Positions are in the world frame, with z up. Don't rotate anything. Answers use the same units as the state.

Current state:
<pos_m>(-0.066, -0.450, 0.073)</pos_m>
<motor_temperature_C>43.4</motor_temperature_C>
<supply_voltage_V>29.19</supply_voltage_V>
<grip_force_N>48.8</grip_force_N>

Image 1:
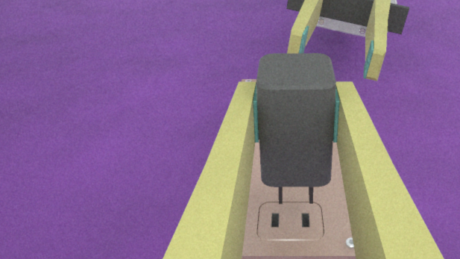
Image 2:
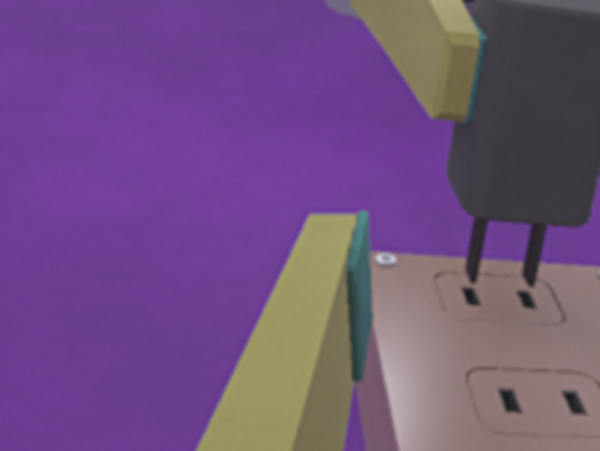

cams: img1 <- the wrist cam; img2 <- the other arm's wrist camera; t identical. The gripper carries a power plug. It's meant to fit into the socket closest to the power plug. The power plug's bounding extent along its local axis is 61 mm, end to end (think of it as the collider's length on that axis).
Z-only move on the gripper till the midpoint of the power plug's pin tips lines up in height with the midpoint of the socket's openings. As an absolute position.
(-0.066, -0.450, 0.066)
